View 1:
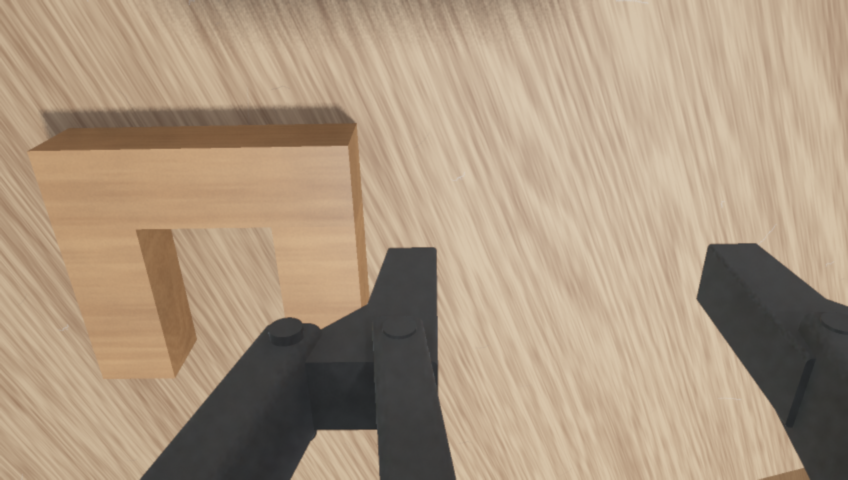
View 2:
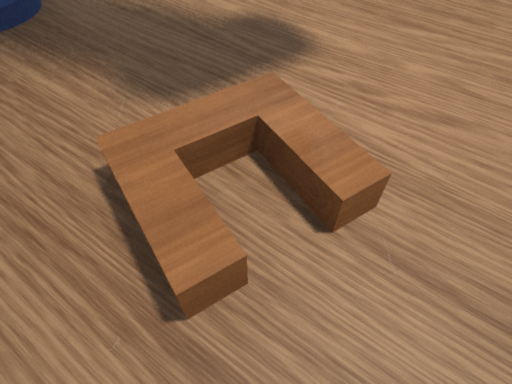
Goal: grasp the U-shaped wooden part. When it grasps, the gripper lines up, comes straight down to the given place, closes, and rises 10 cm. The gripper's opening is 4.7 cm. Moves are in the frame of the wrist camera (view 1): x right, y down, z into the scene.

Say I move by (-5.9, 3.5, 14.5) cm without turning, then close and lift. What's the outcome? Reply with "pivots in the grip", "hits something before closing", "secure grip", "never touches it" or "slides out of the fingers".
secure grip

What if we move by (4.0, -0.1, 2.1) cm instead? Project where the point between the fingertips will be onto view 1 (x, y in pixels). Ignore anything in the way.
(731, 265)

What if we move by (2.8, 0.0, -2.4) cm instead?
(811, 283)

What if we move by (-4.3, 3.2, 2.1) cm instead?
(341, 418)
